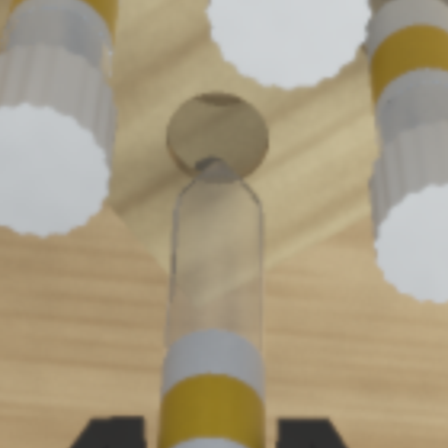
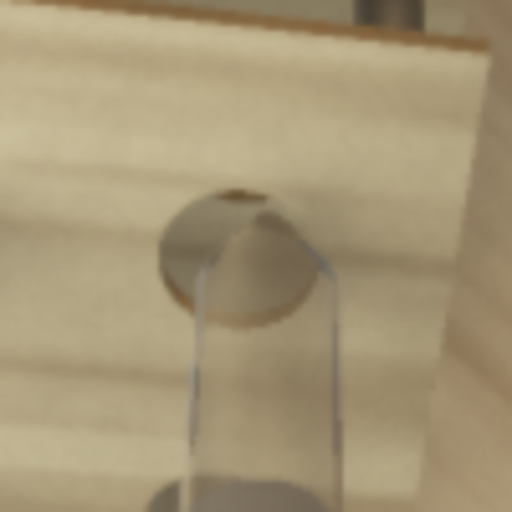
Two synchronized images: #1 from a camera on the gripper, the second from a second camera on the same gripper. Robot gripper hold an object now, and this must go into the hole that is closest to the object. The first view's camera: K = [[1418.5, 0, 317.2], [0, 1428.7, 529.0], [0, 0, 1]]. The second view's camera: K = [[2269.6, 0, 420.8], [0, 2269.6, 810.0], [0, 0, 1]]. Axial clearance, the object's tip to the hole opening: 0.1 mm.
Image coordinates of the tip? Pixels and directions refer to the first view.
(219, 170)

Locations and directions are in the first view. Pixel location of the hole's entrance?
(217, 139)

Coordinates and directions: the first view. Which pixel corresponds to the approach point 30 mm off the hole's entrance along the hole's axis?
(211, 314)

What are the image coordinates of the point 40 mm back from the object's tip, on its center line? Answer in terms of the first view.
(212, 418)

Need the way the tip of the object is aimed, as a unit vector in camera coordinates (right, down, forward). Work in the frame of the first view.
[-0.03, -0.72, 0.69]

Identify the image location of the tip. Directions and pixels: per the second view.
(270, 226)

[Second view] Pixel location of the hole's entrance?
(238, 261)

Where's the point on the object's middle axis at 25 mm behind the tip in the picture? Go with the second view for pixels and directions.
(263, 453)

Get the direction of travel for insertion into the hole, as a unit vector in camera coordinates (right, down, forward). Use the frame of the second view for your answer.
[-0.03, -0.72, 0.69]

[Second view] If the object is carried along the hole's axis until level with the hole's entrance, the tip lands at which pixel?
(270, 225)

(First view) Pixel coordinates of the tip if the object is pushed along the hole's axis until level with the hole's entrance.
(219, 169)

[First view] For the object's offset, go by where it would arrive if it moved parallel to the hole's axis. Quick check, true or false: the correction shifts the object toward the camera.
True

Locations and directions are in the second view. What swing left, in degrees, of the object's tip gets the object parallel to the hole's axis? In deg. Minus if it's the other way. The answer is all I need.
0
